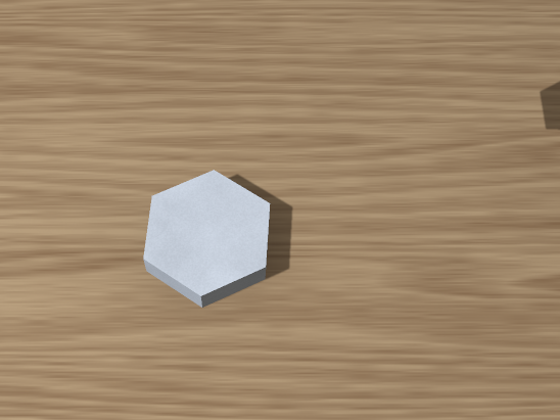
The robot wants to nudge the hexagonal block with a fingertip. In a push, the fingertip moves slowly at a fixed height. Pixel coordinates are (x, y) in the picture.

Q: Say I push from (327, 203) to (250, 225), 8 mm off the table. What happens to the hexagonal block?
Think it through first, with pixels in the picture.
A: In the picture, it goes mostly left.
The center of mass is at (208, 237).
The push's line passes through the center of mass.
Pushing left, through the center of mass, slides it with almost no turn.
Answer: It slides along with almost no turn.
